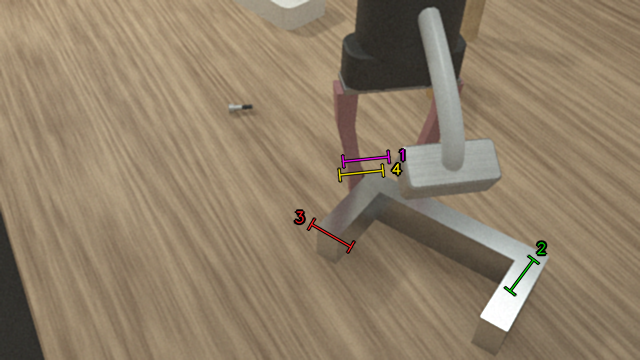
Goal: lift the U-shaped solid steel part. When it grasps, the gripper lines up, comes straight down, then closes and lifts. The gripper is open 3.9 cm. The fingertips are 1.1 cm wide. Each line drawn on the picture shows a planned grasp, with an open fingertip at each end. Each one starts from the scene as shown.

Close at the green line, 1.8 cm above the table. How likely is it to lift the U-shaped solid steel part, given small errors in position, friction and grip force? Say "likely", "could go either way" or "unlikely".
unlikely

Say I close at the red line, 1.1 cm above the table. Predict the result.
It swings in the fingers, since they grip too far from its center of mass.

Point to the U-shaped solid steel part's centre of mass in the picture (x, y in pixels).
(435, 244)
